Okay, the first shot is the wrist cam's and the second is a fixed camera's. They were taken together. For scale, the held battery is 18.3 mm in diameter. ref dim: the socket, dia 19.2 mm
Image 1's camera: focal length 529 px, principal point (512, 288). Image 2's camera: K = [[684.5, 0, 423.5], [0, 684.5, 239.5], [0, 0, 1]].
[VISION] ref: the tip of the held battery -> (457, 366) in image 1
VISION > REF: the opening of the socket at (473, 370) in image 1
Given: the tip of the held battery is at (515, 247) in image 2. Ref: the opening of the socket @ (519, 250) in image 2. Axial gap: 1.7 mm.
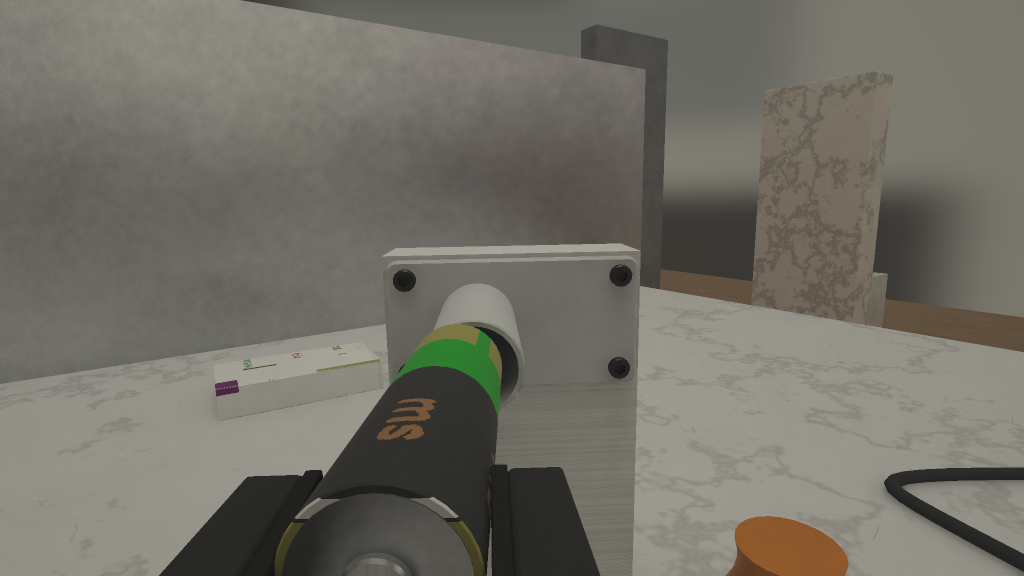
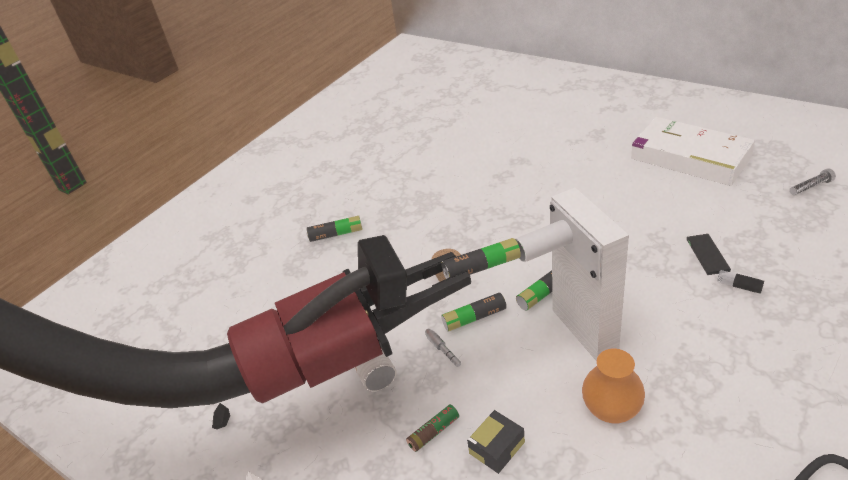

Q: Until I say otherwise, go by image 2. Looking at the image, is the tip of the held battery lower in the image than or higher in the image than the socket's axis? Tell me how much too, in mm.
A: higher, 3.3 mm
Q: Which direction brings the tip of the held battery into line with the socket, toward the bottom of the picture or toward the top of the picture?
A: down
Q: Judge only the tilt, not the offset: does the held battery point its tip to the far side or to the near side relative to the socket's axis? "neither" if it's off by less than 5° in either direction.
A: neither
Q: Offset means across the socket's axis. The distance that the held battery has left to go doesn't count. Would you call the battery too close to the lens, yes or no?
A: No
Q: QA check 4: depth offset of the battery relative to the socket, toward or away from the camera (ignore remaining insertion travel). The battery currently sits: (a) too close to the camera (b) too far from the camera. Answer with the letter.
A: b
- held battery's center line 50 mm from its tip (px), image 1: (412, 493)
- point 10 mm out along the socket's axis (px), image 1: (472, 387)
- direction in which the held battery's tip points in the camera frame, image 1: [0.00, -0.14, 0.99]
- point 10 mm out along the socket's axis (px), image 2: (509, 254)
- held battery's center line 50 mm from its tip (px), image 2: (462, 266)
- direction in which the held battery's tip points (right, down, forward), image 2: [0.93, -0.30, 0.22]
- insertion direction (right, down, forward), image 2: [0.91, -0.35, 0.23]
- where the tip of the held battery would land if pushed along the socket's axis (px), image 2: (517, 247)
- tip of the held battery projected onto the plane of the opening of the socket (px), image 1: (458, 364)
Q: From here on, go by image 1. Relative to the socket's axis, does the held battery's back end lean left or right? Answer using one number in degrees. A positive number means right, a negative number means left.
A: -3
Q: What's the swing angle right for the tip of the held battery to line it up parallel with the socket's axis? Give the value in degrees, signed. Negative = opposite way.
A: -3
